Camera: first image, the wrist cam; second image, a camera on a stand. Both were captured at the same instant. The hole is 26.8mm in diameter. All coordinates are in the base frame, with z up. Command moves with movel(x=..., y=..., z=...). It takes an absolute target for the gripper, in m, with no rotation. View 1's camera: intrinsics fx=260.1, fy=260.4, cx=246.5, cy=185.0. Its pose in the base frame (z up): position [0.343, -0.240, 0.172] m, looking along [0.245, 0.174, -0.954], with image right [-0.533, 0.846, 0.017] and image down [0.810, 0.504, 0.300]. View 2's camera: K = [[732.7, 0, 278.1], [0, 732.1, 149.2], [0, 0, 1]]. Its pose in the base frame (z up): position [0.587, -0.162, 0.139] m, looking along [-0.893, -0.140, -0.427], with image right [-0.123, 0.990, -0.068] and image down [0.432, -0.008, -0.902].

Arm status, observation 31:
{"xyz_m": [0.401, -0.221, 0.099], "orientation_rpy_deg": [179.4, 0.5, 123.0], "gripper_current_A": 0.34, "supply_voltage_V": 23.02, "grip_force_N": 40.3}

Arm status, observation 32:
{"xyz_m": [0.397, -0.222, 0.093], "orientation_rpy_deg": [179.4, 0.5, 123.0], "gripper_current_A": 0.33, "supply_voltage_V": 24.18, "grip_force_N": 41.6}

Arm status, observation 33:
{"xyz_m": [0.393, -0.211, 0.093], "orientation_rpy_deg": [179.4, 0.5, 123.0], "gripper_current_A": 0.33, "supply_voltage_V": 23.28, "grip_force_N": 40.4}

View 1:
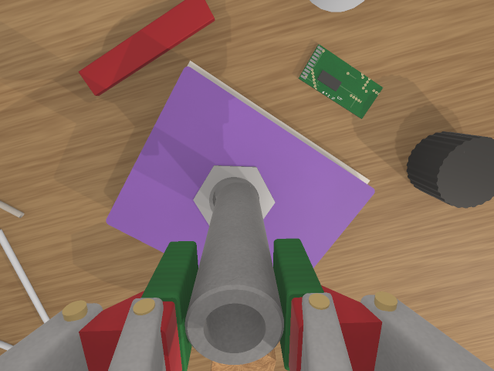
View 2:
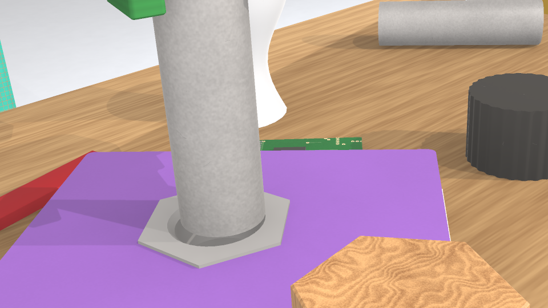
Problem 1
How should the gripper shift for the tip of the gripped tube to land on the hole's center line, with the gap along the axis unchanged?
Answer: movel(x=0.393, y=-0.213, z=0.093)
